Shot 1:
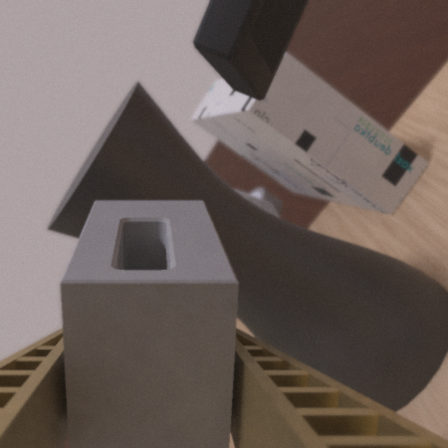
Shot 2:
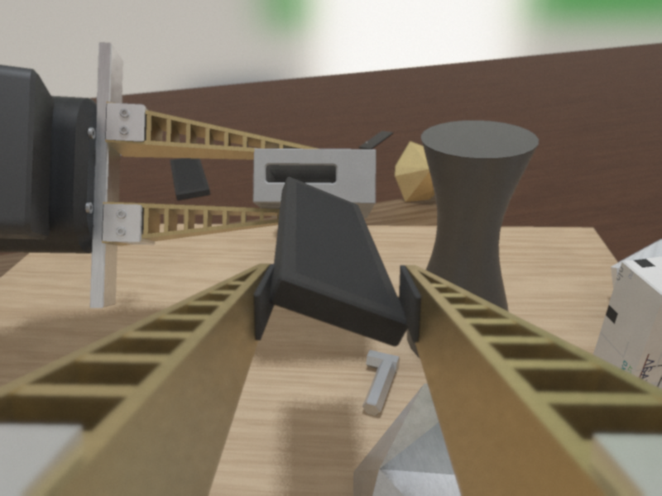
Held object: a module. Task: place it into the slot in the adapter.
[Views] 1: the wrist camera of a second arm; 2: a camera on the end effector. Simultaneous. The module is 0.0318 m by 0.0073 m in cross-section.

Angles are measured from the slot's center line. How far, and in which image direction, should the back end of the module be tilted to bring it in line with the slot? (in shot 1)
23° to the left
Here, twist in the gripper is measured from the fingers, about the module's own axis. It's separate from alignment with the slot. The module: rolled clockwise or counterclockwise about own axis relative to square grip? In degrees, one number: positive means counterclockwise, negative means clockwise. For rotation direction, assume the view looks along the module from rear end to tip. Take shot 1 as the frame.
-23
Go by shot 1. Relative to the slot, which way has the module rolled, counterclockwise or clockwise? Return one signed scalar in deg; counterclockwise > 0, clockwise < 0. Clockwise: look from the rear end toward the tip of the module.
-22
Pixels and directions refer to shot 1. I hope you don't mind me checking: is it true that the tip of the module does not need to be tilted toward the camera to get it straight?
Yes
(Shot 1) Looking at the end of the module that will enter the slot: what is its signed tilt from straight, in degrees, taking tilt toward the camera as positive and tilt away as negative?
7°
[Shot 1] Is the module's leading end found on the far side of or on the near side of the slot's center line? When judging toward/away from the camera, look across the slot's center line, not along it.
Far side
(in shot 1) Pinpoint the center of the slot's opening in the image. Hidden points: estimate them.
(144, 239)
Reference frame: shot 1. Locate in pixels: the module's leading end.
(231, 77)
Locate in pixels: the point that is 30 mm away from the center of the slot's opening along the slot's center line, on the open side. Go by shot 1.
(143, 54)
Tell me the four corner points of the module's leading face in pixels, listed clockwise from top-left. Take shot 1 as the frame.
(193, 47), (228, 60), (260, 101), (233, 90)
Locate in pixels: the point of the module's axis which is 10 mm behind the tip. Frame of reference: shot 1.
(256, 20)
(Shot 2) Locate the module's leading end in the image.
(320, 198)
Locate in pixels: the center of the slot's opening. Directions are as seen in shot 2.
(300, 173)
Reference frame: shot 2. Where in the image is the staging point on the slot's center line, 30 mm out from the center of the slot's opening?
(295, 159)
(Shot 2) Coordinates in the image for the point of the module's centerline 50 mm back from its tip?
(328, 239)
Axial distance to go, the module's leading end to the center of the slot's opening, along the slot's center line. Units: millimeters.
26.5 mm
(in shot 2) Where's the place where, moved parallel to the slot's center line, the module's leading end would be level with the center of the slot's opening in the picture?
(322, 206)
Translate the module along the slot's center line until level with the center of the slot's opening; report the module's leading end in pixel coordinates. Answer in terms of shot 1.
(224, 225)
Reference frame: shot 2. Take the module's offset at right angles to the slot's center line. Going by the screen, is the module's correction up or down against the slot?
The correction is up on the screen.
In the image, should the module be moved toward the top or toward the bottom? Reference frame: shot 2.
Top
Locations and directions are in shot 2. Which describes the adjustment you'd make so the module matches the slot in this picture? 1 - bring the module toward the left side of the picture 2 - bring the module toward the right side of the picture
1
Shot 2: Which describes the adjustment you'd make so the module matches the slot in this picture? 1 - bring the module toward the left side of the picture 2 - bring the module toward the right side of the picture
1
